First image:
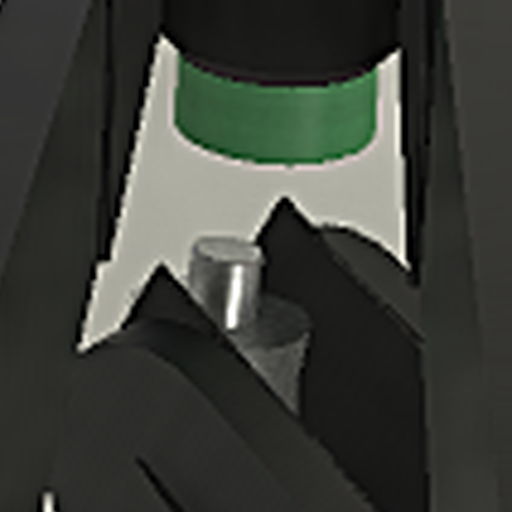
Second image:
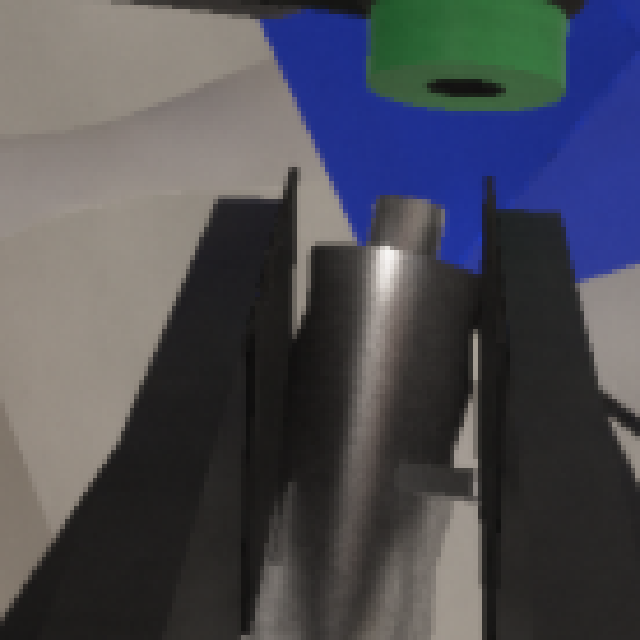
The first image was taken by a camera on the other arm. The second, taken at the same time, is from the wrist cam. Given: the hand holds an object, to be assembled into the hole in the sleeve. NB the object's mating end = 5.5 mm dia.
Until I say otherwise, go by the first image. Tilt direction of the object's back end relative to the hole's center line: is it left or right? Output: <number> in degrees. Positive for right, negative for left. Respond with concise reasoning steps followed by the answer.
Tip at (227,248)
10 mm back along its center line: (211,380)
If it were straight, that would be at (221,374)
The difference has a component of 9.6 px left
At about 13.12 px/mm, that's 9.6 / 13.12 = 0.7 mm
Its back end leans asin(0.7 / 10) = 4° that way, so its tip points right
Answer: -4
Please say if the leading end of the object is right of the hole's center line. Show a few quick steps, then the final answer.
Tip at (227,248), hole at (274,122)
Gap along the axis ≈ 9.0 mm
Pushed straight in, it lands at (233,133)
Its miss has a component of 40.7 px left
Scale that way ≈ 13.1 px/mm
Offset = 40.7 / 13.1 = 3.1 mm
Answer: no
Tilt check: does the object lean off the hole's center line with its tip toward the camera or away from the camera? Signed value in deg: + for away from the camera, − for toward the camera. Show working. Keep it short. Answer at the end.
Tip at (227,248)
10 mm back along its center line: (211,380)
If it were straight, that would be at (221,374)
The difference has a component of 7.4 px toward the camera
At about 6.83 px/mm, that's 7.4 / 6.83 = 1.1 mm
Its back end leans asin(1.1 / 10) = 6° that way, so its tip points away from the camera
Answer: 6
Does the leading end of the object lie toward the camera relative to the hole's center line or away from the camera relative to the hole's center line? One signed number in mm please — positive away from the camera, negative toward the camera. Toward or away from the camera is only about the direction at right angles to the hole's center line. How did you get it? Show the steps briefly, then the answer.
The first image: tip at (227,248), hole at (274,122)
The second image: tip at (411,204), hole at (465,88)
Let g be the gap along the axis, d the offset away from the first image's camera, and s the offset to the right in the first image
s ≈ -3.1 mm
In the first image it looks 9.3 mm out along the axis: 0.93 g - 0.38 d = 9.3
In the second image it looks -3.8 mm across the axis (right is positive): 0.8 d + 0.6 s = -3.8
Solving: g = 9.0 mm, d = -2.4 mm
Answer: -2.4
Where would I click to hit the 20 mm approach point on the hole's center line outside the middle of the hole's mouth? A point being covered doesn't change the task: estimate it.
(261,373)
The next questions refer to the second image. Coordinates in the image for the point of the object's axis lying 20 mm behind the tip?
(362,473)
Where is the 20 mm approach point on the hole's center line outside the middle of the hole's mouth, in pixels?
(455,352)
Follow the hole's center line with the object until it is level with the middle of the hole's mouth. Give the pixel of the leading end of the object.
(416,89)
